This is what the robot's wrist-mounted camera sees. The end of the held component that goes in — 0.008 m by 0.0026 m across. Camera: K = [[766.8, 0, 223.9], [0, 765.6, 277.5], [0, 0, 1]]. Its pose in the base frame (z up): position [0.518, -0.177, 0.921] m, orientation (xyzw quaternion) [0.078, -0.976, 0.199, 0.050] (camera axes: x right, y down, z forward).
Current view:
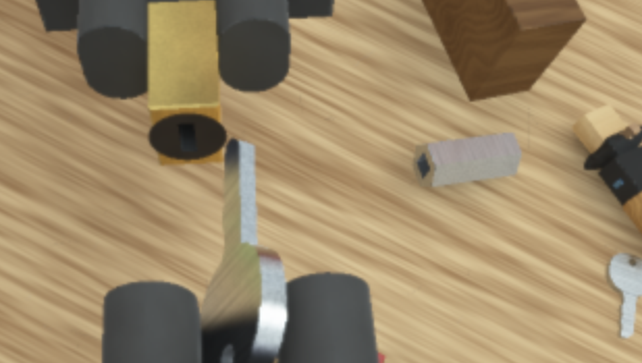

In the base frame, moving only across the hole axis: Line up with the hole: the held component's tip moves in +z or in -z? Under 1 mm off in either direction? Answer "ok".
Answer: -z
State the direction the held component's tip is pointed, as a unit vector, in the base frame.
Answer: [0.12, -0.98, -0.17]
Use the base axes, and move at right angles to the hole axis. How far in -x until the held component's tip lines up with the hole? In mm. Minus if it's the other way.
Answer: -6.8
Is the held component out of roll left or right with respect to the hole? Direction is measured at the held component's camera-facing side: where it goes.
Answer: right
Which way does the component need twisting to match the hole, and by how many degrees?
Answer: Counterclockwise, 27°
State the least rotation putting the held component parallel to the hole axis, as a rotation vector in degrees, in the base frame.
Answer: [-6, -1, 3]
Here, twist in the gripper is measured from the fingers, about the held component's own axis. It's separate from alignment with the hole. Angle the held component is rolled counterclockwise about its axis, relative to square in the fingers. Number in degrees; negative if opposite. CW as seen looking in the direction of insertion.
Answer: -27
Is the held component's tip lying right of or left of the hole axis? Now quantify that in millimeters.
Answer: 8.1 mm right
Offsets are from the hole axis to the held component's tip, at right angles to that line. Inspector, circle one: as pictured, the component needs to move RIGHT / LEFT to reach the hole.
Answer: Left
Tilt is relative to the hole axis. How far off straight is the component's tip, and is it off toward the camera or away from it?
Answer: 7°, away from the camera
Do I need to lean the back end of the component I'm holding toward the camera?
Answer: No.
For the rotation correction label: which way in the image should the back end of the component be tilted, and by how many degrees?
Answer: Right, 2°
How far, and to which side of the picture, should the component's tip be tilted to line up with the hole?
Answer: 2° to the left
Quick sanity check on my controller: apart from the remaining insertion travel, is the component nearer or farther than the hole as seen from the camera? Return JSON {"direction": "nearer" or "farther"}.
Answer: {"direction": "nearer"}
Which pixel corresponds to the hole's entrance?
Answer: (187, 137)
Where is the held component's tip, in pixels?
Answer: (235, 144)
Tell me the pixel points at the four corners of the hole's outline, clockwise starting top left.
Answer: (177, 123), (194, 122), (197, 150), (181, 151)
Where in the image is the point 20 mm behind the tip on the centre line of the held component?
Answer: (237, 244)
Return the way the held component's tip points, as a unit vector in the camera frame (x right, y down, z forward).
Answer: [0.00, -0.85, 0.53]
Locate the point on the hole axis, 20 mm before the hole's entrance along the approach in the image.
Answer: (189, 236)
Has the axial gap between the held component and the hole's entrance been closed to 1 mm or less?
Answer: no
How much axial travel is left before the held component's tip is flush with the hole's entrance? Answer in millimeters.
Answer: 7.5 mm
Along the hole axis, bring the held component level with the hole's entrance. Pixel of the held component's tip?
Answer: (233, 107)
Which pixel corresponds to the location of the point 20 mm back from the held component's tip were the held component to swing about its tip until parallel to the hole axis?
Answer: (241, 252)
